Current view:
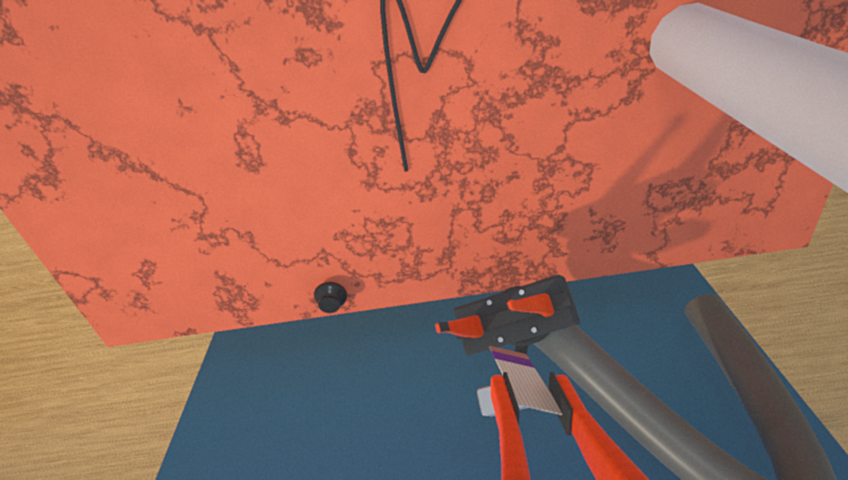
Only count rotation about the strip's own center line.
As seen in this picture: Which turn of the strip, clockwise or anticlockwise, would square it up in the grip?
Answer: Anticlockwise
